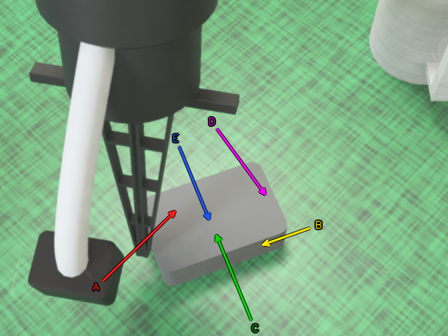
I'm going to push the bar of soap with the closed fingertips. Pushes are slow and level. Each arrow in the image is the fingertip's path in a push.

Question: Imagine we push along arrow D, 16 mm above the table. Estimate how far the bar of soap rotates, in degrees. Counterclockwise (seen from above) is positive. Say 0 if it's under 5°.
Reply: -23
